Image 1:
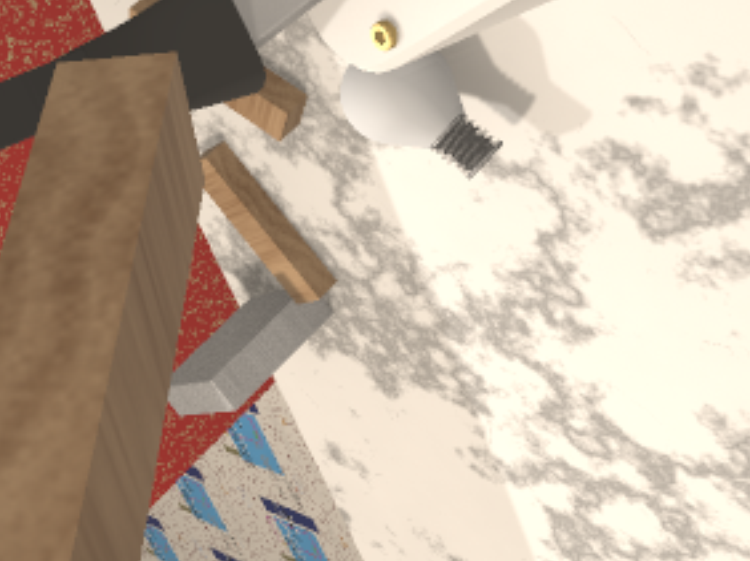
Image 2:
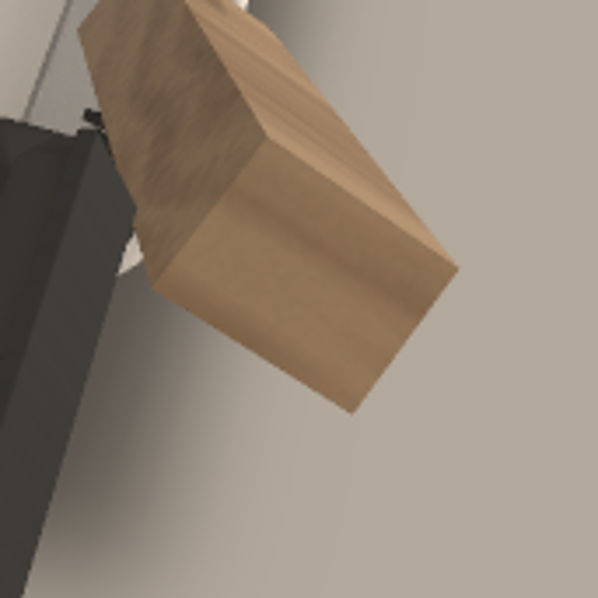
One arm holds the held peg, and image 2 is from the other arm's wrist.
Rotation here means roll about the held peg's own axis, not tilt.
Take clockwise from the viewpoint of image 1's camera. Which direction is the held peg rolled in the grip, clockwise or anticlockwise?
Anticlockwise

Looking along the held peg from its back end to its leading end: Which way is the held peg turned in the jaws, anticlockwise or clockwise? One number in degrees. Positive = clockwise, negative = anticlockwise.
-17

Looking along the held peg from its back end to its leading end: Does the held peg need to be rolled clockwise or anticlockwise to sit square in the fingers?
Clockwise
